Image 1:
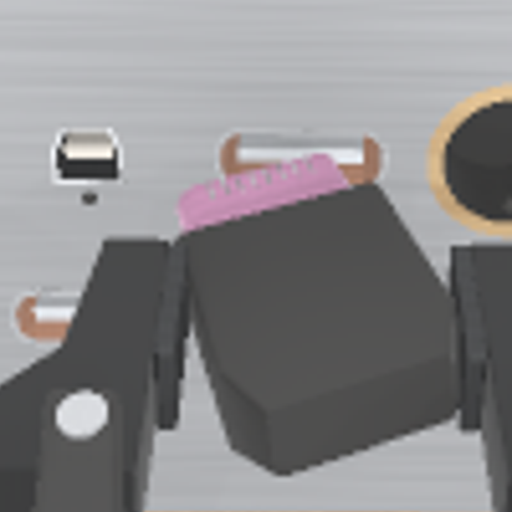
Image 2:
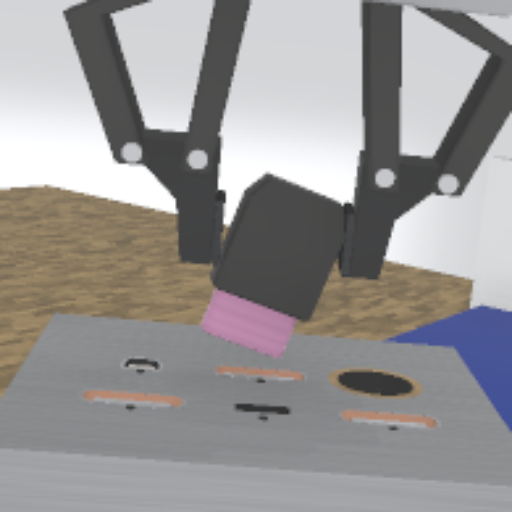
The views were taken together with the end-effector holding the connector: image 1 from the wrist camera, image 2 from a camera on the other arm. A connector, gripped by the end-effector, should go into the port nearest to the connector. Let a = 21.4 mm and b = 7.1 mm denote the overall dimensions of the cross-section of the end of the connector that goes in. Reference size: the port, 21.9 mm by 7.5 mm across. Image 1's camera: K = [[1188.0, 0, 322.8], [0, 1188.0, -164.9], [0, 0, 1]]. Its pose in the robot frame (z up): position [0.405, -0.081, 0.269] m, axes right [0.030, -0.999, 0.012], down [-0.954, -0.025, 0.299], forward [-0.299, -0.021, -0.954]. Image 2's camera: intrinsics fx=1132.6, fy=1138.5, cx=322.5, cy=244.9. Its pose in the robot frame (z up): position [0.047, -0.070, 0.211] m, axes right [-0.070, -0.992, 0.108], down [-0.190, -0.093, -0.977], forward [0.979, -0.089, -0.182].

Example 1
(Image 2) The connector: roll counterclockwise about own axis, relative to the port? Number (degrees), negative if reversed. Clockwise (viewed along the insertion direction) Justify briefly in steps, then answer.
Across its tip, its midline runs from (200, 327) to (280, 356)
Matched to the port, that would run from (200, 325) to (281, 357)
So it's rolled about 7° counterclockwise
So: +7
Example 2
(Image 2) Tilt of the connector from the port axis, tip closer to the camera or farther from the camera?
closer
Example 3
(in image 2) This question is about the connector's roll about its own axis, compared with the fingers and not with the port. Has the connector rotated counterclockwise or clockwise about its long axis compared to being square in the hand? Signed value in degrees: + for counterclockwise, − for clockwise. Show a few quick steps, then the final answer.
Across its tip, its midline runs from (200, 327) to (280, 356)
Square in the fingers, that would run from (200, 325) to (281, 357)
So it's rolled about 7° counterclockwise
So: +7
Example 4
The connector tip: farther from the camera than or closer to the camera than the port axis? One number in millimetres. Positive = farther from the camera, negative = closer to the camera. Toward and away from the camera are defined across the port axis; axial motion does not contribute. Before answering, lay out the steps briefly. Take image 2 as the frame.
Image 2: tip at (240, 341), port at (260, 373)
Image 1: tip at (258, 192), port at (301, 159)
Let g be the gap along the axis, d the offset away from image 2's camera, and s the offset to the right in image 2
s ≈ -5.5 mm
In image 2 it looks 7.1 mm out along the axis: 0.96 g + 0.3 d = 7.1
In image 1 it looks 4.1 mm out along the axis: 0.54 g - 0.84 d + 0.04 s = 4.1
Solving: g = 7.5 mm, d = -0.3 mm
So: -0.3
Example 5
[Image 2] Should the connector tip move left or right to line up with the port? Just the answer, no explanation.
right
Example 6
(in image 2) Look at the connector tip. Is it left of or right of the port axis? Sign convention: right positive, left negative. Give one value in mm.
-5.5
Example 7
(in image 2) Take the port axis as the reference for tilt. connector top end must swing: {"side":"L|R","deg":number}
{"side":"L","deg":17}
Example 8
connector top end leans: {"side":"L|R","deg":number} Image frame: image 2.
{"side":"R","deg":17}
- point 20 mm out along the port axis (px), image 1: (300, 252)
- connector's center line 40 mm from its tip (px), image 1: (362, 412)
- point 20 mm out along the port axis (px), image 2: (268, 294)
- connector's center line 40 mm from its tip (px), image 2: (304, 191)
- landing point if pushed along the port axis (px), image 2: (237, 371)
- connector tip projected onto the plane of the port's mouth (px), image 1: (260, 159)
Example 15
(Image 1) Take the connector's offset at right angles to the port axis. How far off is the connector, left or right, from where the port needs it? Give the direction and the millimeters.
5.5 mm left
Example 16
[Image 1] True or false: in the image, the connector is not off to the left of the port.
False
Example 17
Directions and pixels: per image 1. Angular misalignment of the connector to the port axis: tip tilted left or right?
left
